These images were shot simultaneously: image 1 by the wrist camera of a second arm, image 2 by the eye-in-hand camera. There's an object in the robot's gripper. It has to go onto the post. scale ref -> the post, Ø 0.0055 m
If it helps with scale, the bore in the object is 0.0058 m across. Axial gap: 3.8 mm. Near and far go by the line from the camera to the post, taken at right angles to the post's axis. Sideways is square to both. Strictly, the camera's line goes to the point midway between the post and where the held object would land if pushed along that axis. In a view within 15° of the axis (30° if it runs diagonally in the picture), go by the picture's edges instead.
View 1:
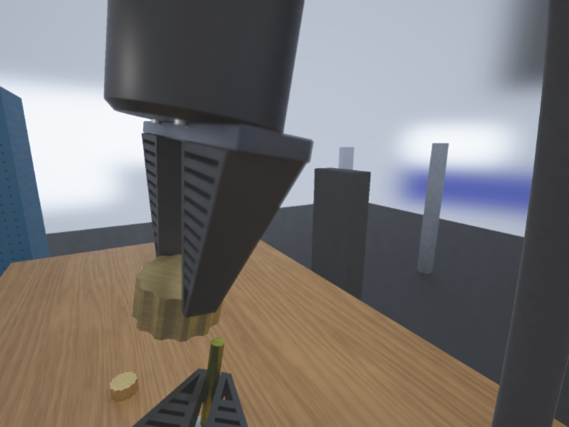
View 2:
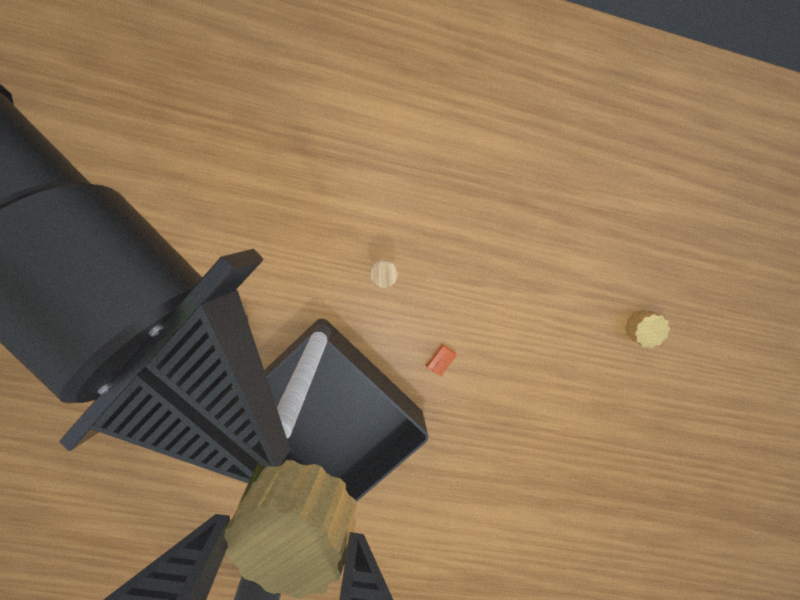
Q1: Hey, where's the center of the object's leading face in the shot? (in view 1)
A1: (178, 311)

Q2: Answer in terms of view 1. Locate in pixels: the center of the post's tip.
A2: (217, 341)

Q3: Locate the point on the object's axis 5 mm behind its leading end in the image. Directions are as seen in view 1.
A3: (180, 301)

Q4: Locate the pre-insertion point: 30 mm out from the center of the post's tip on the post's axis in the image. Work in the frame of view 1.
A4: (227, 271)

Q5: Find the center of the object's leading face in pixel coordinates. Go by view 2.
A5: (304, 504)

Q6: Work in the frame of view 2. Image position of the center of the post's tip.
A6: (245, 507)

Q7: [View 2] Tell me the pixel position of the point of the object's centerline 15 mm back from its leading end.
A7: (285, 545)

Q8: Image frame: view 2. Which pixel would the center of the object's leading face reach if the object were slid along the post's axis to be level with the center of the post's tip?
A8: (306, 494)

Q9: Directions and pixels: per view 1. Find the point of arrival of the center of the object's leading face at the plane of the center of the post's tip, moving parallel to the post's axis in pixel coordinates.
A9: (177, 319)

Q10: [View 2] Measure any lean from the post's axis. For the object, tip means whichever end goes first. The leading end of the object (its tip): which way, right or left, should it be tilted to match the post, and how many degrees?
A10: Left, 7.0°

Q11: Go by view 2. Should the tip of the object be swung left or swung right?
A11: It should be swung left.

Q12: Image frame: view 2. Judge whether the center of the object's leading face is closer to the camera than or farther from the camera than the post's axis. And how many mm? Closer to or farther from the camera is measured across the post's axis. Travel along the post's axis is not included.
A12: Closer, 14 mm

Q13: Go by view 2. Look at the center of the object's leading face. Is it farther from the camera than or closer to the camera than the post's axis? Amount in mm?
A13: Closer, 14 mm
